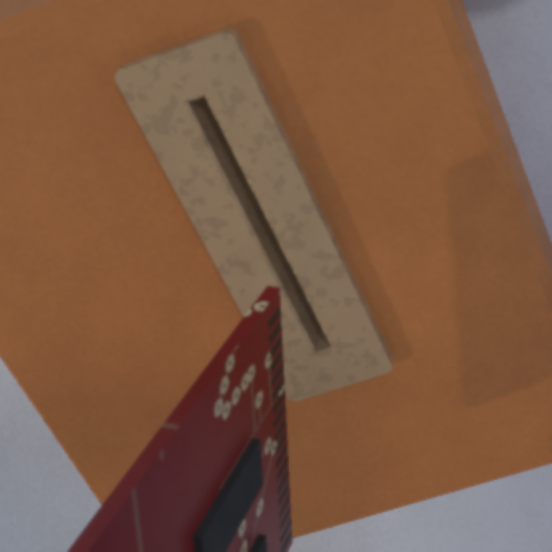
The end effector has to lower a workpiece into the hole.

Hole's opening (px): (263,233)
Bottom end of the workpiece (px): (281,420)
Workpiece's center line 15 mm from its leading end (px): (229,509)
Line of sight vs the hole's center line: 33°
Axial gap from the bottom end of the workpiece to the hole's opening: 11.3 mm
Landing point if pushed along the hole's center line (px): (293,360)
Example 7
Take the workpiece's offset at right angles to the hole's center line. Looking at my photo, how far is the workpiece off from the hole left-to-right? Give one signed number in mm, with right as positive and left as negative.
+7.7 mm
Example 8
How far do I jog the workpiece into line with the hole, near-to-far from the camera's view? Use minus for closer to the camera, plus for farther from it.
-18.8 mm
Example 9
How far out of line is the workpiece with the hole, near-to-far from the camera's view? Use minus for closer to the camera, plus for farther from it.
+18.8 mm
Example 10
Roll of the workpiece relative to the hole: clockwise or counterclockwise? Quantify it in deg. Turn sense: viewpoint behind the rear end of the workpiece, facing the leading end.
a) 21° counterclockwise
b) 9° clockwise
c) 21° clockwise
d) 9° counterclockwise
c
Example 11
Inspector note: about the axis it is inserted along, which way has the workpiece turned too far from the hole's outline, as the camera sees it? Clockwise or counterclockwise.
clockwise
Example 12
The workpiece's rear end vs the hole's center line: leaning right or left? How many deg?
Left, 14°
